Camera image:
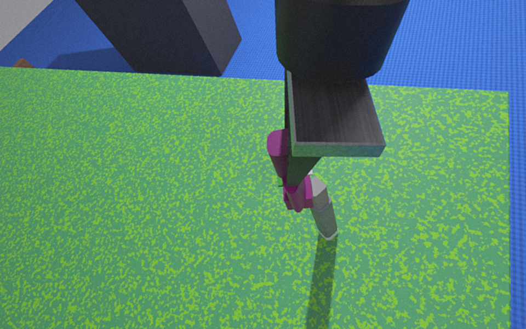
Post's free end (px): [314, 186]
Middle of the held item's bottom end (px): [299, 196]
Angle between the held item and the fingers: 14 degrees
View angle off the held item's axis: 26 degrees
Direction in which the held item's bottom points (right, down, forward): [0.24, 0.51, 0.82]
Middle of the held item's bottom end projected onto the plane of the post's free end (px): [305, 210]

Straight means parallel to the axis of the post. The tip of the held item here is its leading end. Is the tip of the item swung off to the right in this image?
No.

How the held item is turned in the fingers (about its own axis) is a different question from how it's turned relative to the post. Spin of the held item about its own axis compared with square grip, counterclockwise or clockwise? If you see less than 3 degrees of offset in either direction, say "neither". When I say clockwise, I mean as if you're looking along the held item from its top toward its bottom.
neither

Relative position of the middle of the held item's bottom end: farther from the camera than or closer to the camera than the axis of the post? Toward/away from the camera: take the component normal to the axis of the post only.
Closer

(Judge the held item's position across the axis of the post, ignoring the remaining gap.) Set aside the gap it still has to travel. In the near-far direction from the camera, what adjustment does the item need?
Move it farther from the camera.
